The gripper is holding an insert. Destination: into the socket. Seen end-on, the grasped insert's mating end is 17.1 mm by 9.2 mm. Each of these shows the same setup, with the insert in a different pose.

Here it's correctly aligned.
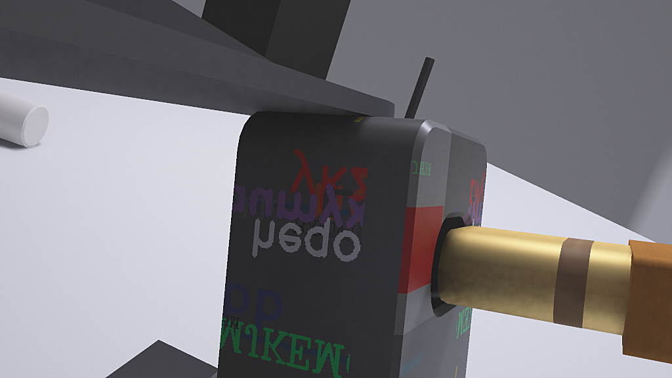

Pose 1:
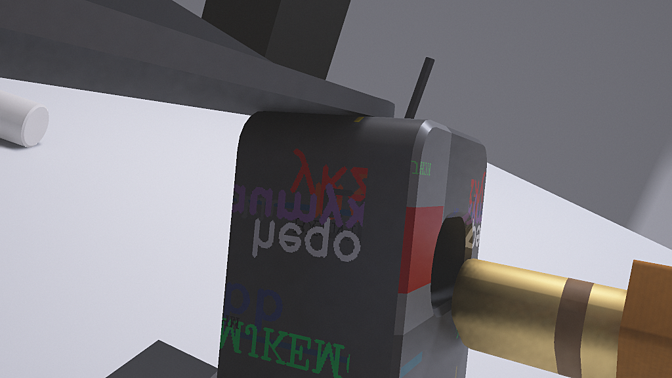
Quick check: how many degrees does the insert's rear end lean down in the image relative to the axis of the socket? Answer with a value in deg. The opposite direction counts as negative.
3.4
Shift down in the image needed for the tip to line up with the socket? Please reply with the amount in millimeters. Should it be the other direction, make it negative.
-5.2
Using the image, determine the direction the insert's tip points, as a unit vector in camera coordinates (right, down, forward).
[-0.86, -0.14, 0.49]

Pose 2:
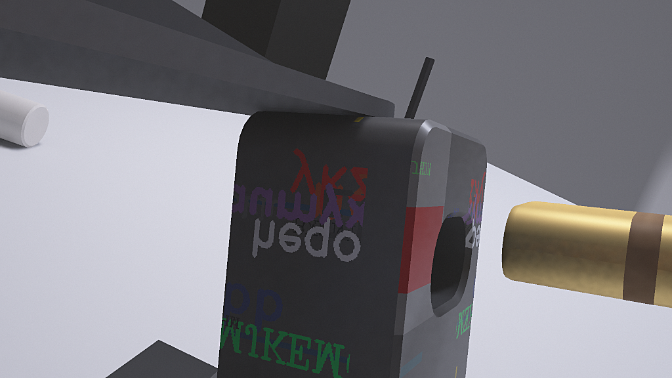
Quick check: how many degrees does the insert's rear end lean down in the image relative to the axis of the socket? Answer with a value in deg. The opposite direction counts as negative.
0.6
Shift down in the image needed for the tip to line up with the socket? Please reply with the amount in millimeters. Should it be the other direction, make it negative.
4.1
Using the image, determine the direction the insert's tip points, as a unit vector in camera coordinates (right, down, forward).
[-0.87, -0.10, 0.49]

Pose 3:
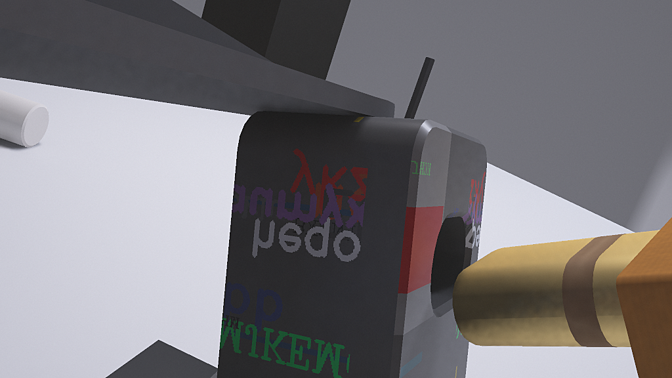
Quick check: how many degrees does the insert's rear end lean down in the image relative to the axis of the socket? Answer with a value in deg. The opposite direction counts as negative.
-12.0
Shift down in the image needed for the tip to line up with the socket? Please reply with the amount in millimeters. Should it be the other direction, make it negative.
-3.4
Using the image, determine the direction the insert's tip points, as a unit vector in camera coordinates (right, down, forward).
[-0.73, 0.17, 0.67]

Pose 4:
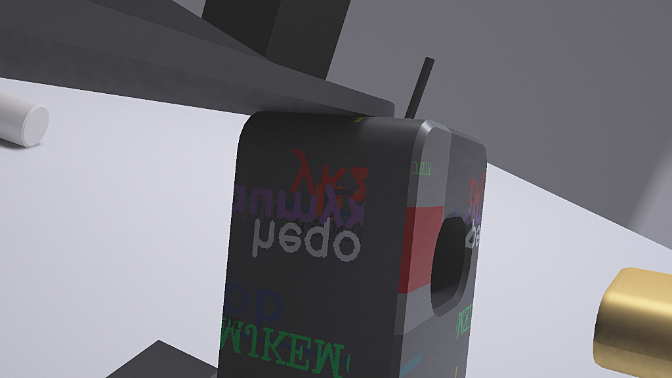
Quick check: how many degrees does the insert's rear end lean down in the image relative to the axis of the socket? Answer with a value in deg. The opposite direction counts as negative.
2.9
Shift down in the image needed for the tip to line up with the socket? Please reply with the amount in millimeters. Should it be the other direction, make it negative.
-3.3
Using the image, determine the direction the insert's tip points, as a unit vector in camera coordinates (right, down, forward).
[-0.80, -0.12, 0.58]

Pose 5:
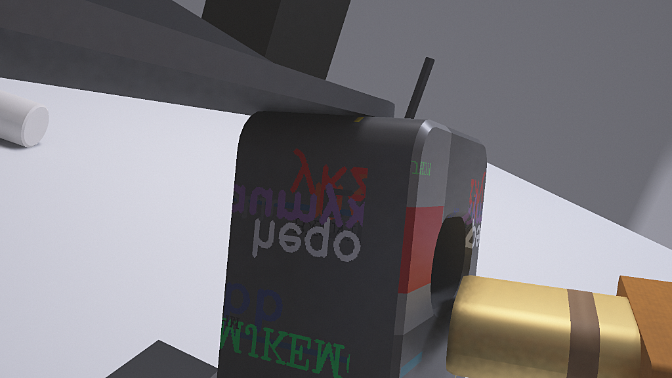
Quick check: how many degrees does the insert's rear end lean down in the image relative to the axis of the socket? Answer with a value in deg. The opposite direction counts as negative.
-1.3
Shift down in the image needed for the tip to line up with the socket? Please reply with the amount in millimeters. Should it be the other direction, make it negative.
-7.4
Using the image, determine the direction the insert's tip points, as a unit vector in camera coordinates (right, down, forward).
[-0.95, -0.10, 0.30]

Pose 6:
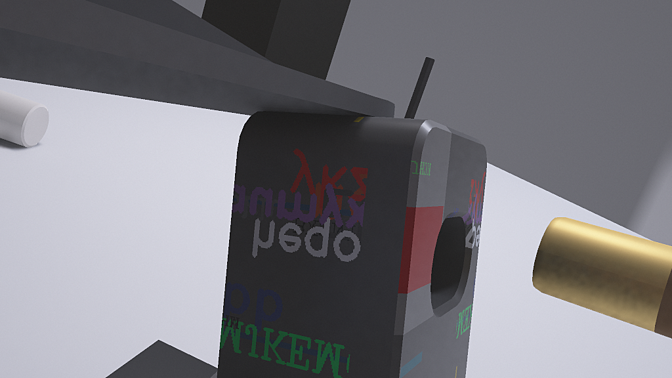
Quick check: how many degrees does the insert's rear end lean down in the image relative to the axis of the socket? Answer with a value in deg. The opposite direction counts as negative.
10.0
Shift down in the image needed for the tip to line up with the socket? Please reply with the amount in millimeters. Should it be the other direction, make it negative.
2.6
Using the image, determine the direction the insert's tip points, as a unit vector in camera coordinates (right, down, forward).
[-0.79, -0.25, 0.56]

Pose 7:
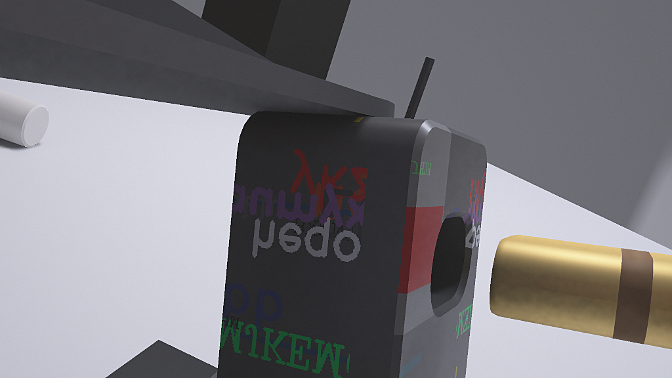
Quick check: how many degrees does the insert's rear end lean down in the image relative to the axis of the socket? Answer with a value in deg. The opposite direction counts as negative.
0.3
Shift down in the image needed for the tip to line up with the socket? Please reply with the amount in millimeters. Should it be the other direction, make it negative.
-0.4
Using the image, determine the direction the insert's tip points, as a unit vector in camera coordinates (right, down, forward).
[-0.90, -0.11, 0.42]
